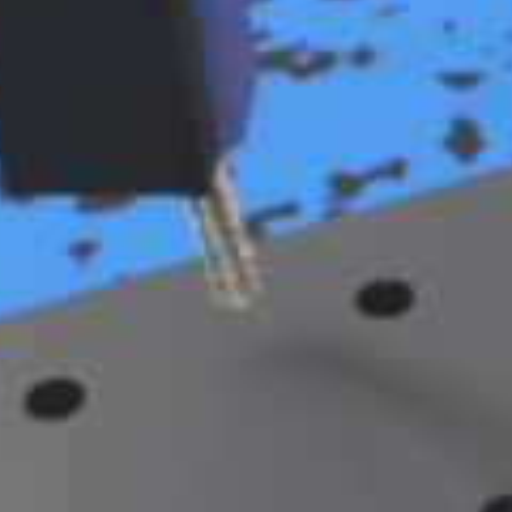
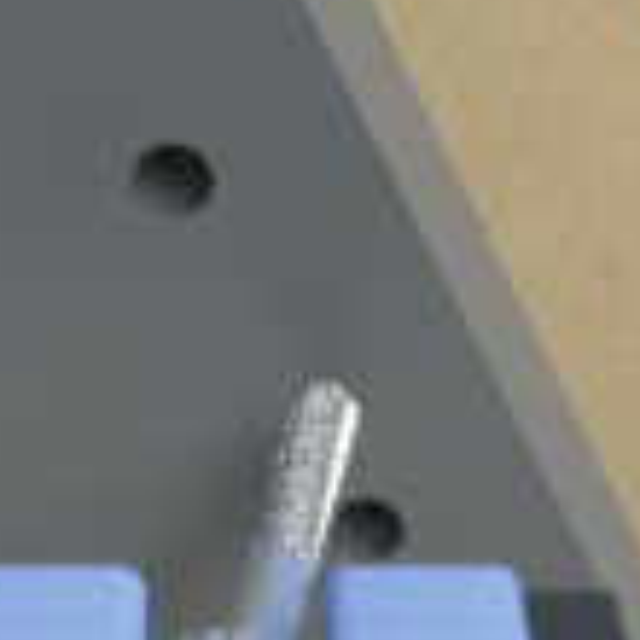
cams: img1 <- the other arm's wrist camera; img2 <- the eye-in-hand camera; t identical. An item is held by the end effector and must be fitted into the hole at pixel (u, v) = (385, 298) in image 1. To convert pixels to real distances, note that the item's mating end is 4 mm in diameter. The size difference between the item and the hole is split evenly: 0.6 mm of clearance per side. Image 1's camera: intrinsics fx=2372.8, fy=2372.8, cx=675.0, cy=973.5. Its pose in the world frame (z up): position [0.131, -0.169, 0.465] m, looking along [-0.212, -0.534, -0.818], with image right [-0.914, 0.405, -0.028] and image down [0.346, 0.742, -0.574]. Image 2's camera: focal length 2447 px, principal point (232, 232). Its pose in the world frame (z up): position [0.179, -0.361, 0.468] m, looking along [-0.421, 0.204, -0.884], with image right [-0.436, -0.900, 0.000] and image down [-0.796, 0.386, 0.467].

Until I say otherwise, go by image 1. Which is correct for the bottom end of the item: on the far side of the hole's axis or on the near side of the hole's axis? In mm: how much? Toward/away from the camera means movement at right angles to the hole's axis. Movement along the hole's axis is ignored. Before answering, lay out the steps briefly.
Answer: Image 1: tip at (238, 290), hole at (385, 298)
Image 2: tip at (326, 410), hole at (366, 531)
Let g be the gap along the axis, d the offset away from image 1's camera, and s the offset to the right in image 1
s ≈ -11.8 mm
In image 1 it looks 2.2 mm out along the axis: 0.78 g + 0.62 d + 0.02 s = 2.2
In image 2 it looks -1.8 mm across the axis (right is positive): 0.99 d + 0.15 s = -1.8
Solving: g = 3.1 mm, d = 0.0 mm
Final answer: 0.0 mm
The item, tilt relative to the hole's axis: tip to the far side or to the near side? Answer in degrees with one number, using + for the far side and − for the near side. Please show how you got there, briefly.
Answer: If it were straight, the item would be seen about 52° from end-on
It's seen about 42° from end-on
Its back end leans 52 - 42 = 10° to the near side, so its tip points to the far side
Final answer: 10
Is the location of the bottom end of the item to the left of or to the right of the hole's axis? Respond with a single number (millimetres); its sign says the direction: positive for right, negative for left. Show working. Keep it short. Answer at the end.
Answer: Tip at (238, 290), hole at (385, 298)
Gap along the axis ≈ 3.2 mm
Pushed straight in, it lands at (245, 321)
Its miss has a component of 141.4 px left
Scale that way ≈ 11.97 px/mm
Offset = 141.4 / 11.97 = 11.8 mm
Final answer: -11.8
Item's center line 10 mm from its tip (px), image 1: (211, 204)
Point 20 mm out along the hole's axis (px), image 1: (352, 89)
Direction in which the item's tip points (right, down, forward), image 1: [0.04, 0.41, 0.91]
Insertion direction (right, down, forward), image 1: [0.03, 0.57, 0.82]
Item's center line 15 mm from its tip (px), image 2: (286, 544)
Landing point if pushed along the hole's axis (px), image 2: (325, 383)
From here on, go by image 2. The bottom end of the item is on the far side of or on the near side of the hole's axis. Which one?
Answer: Near side
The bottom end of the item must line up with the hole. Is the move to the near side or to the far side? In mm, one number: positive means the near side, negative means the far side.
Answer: -11.7
